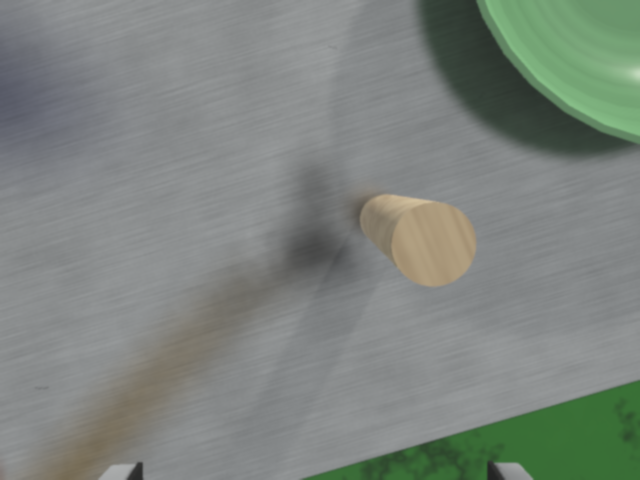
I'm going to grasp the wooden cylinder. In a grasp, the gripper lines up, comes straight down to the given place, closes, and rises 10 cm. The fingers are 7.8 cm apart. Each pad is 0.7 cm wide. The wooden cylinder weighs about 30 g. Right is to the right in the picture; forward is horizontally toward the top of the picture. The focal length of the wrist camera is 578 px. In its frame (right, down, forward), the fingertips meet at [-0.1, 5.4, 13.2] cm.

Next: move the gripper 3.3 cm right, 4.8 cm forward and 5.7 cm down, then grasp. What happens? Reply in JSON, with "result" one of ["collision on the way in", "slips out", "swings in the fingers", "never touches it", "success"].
{"result": "success"}
